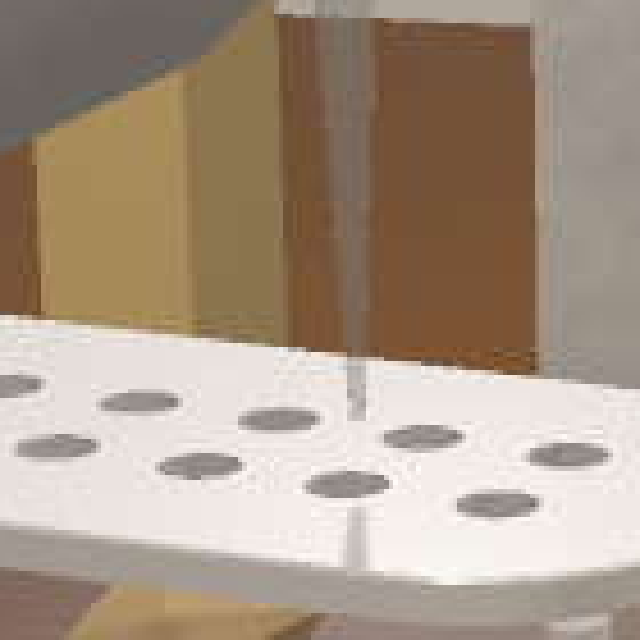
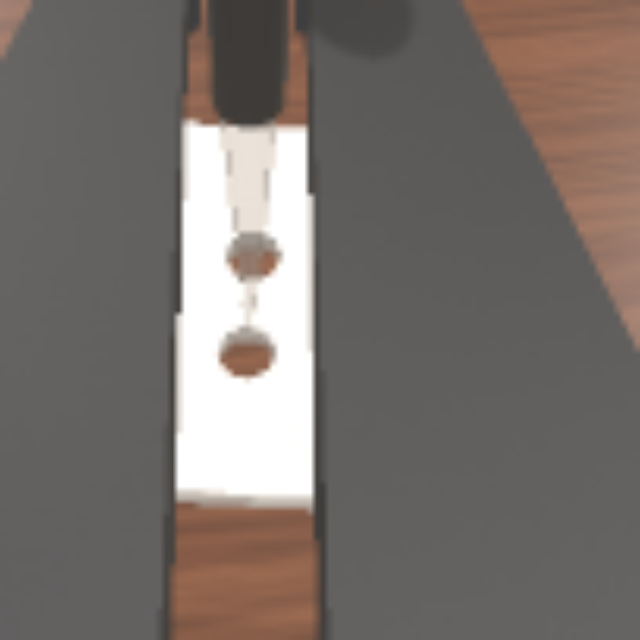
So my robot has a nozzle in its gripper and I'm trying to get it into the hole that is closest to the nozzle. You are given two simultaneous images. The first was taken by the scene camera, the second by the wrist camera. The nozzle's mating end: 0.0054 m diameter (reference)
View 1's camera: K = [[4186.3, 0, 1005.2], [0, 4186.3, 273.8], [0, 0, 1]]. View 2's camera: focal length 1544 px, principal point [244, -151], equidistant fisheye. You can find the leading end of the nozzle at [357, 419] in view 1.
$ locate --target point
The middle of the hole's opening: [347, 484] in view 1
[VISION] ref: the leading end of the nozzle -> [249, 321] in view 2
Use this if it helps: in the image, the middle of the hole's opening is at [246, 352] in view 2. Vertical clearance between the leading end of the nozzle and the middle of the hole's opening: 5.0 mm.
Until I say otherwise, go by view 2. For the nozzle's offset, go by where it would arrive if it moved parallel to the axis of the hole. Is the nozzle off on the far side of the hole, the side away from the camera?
Yes

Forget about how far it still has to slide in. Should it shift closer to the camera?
Yes

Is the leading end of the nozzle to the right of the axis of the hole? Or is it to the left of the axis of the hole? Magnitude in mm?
0 mm

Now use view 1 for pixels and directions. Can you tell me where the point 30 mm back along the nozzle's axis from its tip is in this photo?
[345, 44]

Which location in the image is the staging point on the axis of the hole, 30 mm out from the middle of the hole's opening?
[336, 111]

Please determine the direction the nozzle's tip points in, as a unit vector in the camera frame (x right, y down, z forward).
[-0.01, 0.96, 0.27]

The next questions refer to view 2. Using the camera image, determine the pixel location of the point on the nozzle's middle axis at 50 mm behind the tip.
[248, 57]

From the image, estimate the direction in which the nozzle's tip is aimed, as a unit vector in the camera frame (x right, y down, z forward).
[0.00, 0.70, 0.71]

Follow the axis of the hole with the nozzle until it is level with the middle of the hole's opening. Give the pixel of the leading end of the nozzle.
[249, 340]

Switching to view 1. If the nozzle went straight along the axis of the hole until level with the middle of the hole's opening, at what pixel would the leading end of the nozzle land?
[359, 479]

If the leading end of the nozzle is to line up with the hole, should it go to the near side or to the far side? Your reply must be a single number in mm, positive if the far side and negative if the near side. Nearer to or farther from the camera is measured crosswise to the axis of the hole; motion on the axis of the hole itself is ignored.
-1

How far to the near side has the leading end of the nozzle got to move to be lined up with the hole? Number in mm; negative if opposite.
1
